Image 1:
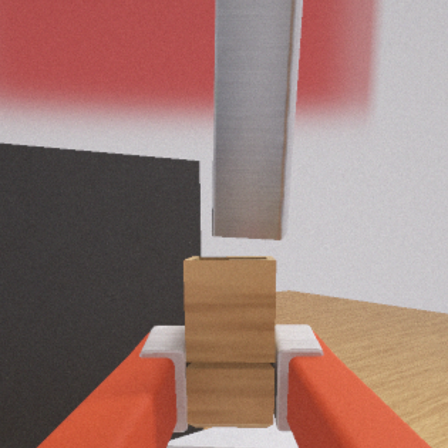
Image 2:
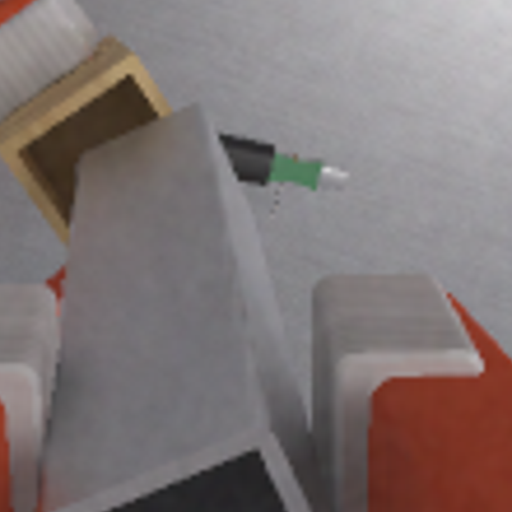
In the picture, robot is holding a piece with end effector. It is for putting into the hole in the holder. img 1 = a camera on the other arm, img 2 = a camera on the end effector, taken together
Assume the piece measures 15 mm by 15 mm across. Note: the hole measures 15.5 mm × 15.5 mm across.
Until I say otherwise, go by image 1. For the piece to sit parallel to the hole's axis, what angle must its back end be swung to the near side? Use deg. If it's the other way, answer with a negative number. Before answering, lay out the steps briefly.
If it were straight, the piece would be seen about 90° from end-on
It's seen about 83° from end-on
Its back end leans 90 - 83 = 7° to the near side, so its leading end points to the far side
=> -7
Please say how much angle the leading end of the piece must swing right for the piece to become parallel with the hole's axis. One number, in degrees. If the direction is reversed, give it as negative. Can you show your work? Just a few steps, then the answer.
Leading end at (251, 233)
30 mm back along its center line: (257, 83)
If it were straight, that would be at (251, 87)
The difference has a component of 5.1 px right
At about 4.86 px/mm, that's 5.1 / 4.86 = 1.0 mm
Its back end leans asin(1.0 / 30) = 2° that way, so its leading end points left
=> 2
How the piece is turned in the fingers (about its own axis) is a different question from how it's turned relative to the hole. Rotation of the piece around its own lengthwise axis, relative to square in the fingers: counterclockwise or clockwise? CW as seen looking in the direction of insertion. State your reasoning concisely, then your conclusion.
Across its leading end, its midline runs from (218, 232) to (284, 235)
Square in the fingers, that would run from (223, 230) to (281, 237)
So it's rolled about 23° counterclockwise
=> counterclockwise
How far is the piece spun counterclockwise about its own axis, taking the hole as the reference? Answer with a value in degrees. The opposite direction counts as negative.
-9
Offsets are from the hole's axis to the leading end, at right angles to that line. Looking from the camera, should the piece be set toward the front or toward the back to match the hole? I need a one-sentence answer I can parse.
It should be set toward the front.
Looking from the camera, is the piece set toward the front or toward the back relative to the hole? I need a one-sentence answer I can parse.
It is set toward the back.
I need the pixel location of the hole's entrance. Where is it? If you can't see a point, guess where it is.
(231, 258)
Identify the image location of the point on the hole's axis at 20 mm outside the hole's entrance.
(230, 161)
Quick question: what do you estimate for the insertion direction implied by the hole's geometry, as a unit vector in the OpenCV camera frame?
[0.01, 0.98, 0.21]
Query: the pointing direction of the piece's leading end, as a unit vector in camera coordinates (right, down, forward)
[-0.03, 0.94, 0.34]
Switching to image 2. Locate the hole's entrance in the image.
(112, 169)
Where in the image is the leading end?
(166, 189)
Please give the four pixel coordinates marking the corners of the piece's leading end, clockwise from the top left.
(74, 156), (201, 99), (256, 222), (132, 276)
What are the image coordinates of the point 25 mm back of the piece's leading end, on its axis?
(172, 258)
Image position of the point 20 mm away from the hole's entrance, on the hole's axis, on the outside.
(127, 198)
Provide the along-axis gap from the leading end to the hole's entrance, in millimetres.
5.1 mm
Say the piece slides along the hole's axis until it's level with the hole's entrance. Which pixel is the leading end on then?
(161, 182)
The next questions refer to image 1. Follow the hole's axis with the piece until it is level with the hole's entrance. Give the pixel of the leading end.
(251, 257)
